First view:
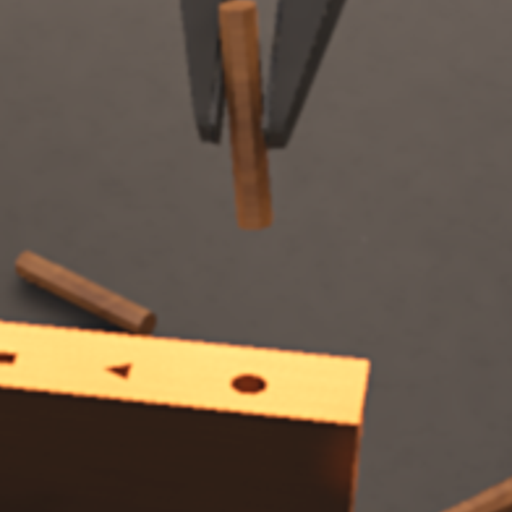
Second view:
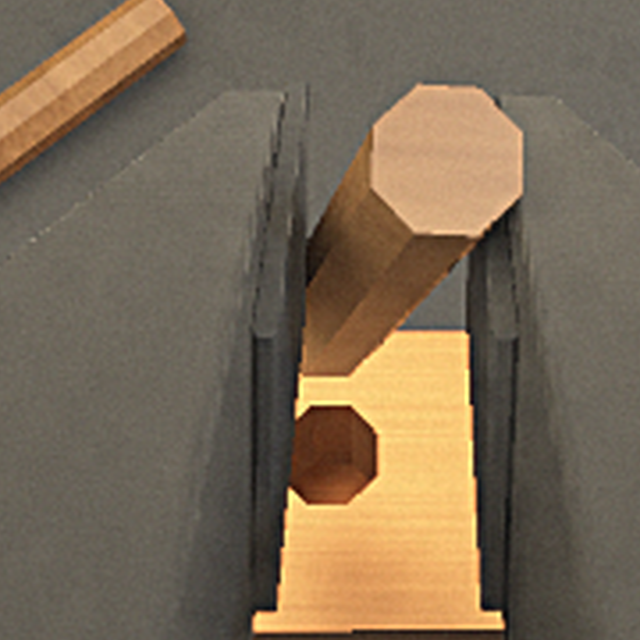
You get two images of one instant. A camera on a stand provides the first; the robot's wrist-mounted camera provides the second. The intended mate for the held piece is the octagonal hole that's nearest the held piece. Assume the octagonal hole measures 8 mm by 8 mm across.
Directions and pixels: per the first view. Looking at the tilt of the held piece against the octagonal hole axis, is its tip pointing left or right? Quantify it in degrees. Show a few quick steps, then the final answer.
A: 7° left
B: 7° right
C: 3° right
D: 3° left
Tip at (255, 223)
30 mm back along its center line: (243, 82)
If it were straight, that would be at (262, 90)
The difference has a component of 19.4 px left
At about 5.08 px/mm, that's 19.4 / 5.08 = 3.8 mm
Its rear end leans asin(3.8 / 30) = 7° that way, so its tip points right
Answer: B
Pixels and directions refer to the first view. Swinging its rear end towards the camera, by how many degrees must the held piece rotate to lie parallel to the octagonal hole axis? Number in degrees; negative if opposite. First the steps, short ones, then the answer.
If it were straight, the held piece would be seen about 60° from end-on
It's seen about 68° from end-on
Its rear end leans 68 - 60 = 8° away from the camera, so its tip points towards the camera
Answer: 8
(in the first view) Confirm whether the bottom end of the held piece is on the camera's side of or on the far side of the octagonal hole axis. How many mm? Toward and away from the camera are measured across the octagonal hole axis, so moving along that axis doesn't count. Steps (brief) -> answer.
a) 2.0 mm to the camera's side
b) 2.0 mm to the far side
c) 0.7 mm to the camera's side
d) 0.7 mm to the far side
The first view: tip at (255, 223), octagonal hole at (248, 384)
The second view: tip at (327, 322), octagonal hole at (329, 454)
Let g be the gap along the axis, d the offset away from the first view's camera, and s the offset to the right in the first view
s ≈ -0.5 mm
In the first view it looks 32.9 mm out along the axis: 0.83 g + 0.56 d = 32.9
In the second view it looks 8.3 mm out along the axis: 0.23 g - 0.97 d = 8.3
Solving: g = 39.1 mm, d = 0.7 mm
Answer: d
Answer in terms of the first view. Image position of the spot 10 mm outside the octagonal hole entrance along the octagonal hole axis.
(251, 345)
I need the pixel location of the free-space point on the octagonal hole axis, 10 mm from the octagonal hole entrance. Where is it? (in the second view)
(326, 424)
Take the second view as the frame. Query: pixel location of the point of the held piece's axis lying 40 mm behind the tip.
(427, 186)
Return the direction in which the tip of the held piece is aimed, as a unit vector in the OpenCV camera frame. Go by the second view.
[-0.24, 0.31, 0.92]
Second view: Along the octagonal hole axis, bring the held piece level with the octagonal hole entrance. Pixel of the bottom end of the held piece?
(335, 462)
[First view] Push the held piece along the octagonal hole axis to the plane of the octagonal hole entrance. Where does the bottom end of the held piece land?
(246, 382)
